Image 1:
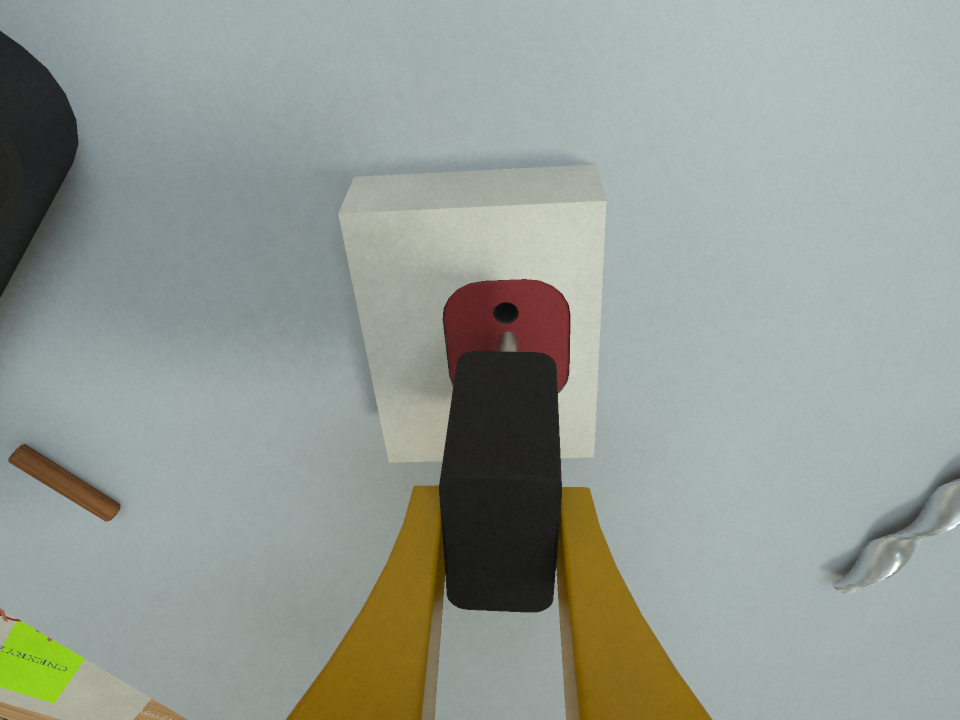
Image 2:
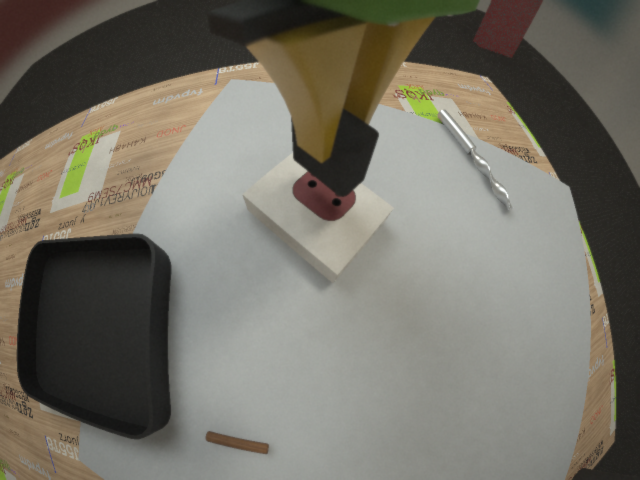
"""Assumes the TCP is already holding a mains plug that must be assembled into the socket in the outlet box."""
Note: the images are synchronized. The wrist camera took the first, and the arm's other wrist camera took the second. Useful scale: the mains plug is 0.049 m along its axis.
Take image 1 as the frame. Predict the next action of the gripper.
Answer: Turn the mains plug 3° counterclockwise, as seen from its tail end. Then slide it straight in.
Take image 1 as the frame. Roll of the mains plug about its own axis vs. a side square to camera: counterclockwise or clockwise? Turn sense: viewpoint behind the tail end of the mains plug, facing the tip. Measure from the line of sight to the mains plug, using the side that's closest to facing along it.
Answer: Counterclockwise
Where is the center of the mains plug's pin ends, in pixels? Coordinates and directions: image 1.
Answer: [507, 373]
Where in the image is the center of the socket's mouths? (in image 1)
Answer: [507, 346]
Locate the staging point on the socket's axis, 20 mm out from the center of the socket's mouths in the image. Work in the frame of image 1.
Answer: [508, 402]
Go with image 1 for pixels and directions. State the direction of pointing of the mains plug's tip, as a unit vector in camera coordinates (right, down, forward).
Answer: [0.06, -0.61, 0.79]
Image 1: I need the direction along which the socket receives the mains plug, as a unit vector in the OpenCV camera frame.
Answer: [0.03, -0.61, 0.80]
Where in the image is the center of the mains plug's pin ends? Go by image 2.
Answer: [326, 183]
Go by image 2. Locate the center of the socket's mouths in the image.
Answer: [324, 192]
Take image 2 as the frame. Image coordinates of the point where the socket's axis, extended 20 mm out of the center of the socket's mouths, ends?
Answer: [327, 172]
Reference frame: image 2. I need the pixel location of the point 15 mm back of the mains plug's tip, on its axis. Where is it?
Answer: [328, 168]
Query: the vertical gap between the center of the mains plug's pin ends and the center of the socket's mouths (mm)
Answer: 9.6 mm
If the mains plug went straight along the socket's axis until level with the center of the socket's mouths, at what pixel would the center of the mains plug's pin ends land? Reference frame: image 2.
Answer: [324, 193]
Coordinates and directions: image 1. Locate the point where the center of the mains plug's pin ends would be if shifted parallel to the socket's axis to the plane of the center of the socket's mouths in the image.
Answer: [507, 347]
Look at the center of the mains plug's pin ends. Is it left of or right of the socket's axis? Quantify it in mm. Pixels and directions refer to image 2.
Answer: Right, 0.3 mm
